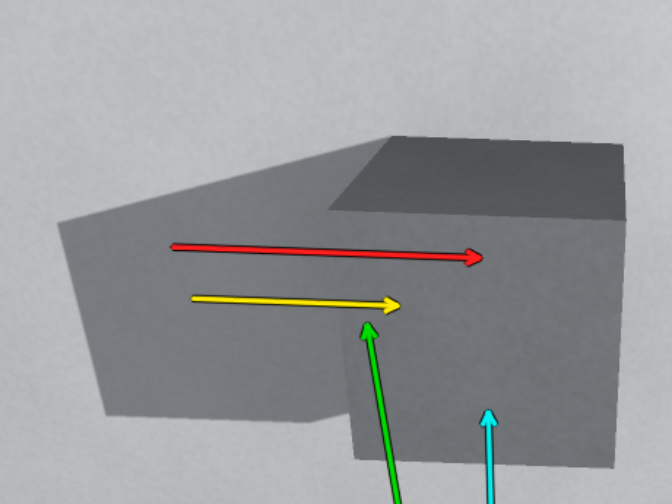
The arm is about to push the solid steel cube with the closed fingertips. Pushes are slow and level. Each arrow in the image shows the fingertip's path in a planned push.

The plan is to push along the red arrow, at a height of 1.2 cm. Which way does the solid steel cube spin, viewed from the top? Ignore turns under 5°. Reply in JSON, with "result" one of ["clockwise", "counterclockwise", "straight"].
{"result": "clockwise"}

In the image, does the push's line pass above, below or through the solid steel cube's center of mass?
Above it

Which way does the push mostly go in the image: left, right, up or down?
right

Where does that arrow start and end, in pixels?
From (173, 247) to (479, 257)
